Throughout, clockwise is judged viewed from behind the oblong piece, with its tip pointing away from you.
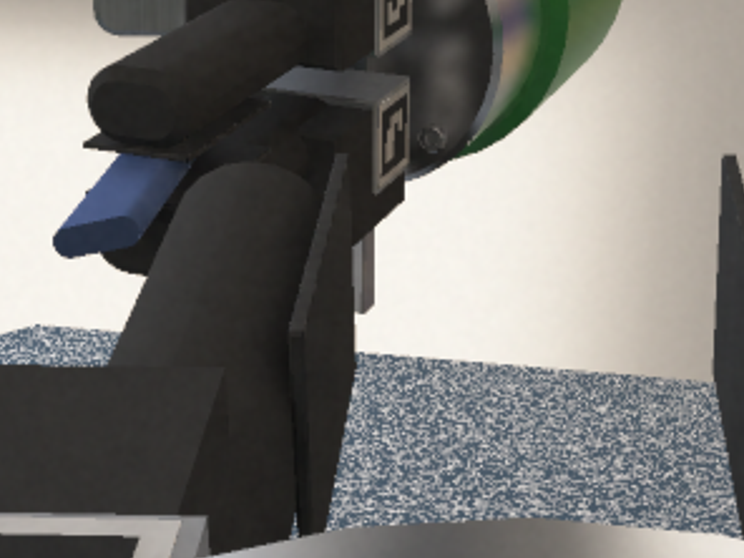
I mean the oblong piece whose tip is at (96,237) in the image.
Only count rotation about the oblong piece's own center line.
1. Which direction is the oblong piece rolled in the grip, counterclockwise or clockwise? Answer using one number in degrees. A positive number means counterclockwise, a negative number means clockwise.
-16
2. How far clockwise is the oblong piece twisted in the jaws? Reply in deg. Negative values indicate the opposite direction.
16
